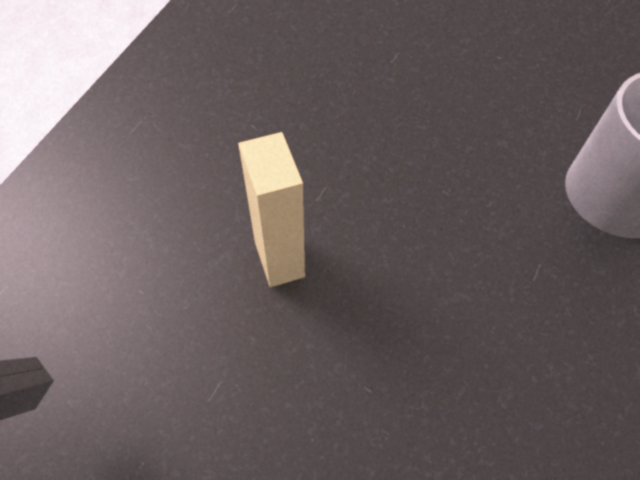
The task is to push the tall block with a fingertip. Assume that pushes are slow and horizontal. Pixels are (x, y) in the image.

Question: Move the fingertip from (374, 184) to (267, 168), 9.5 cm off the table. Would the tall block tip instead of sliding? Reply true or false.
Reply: true

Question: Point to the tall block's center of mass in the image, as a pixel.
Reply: (275, 217)
